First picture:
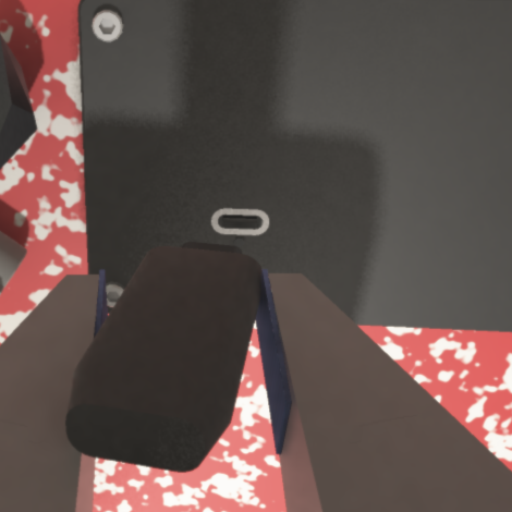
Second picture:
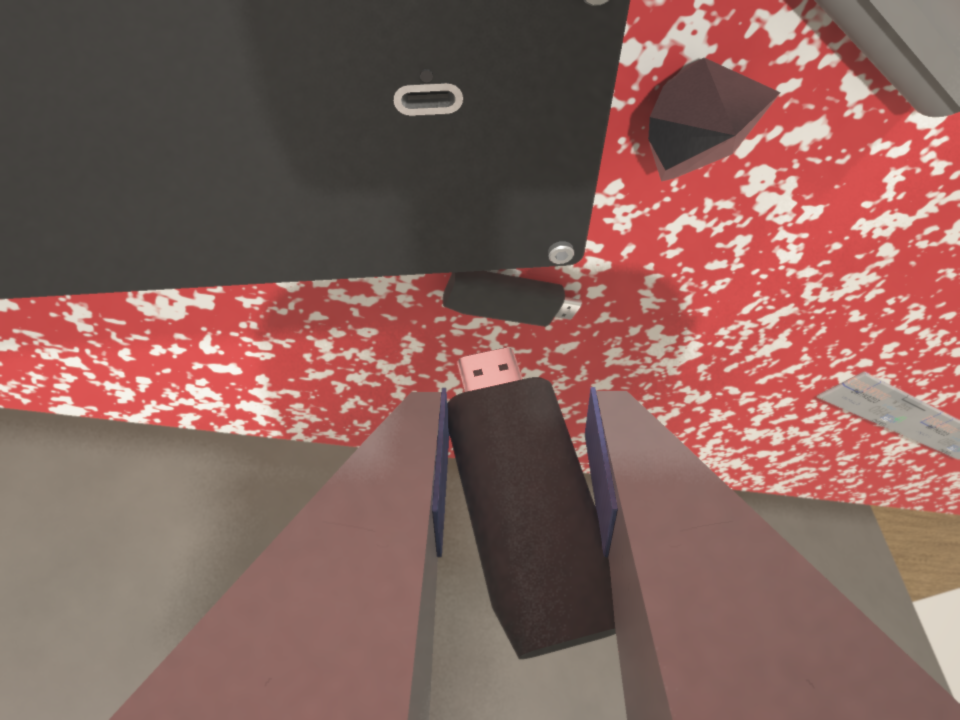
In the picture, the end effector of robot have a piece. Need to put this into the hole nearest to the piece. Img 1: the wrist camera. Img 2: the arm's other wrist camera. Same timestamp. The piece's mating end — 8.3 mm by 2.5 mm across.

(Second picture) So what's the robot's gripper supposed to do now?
Tilt the piece's rear end 10° to the left, pivoting on its tip. Shift the piece 5.7 mm to the left and 13.7 mm nearer to the camera. Then guide it straight in.
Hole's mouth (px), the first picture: [240, 221]
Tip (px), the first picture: [212, 251]
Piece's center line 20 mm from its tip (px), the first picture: [181, 324]
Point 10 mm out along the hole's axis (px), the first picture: [242, 243]
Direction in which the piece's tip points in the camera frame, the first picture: [0.26, -0.39, 0.89]
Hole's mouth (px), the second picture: [428, 99]
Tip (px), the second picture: [484, 355]
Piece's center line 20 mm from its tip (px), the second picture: [523, 482]
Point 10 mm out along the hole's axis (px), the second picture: [430, 138]
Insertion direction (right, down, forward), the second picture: [-0.07, -0.82, 0.56]
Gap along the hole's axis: 41.8 mm
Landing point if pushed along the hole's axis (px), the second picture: [466, 165]
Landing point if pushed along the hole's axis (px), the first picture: [212, 154]
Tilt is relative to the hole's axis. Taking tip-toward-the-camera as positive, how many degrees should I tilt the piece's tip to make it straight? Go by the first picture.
3 degrees
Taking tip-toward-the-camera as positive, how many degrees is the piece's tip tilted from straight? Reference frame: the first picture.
-3 degrees
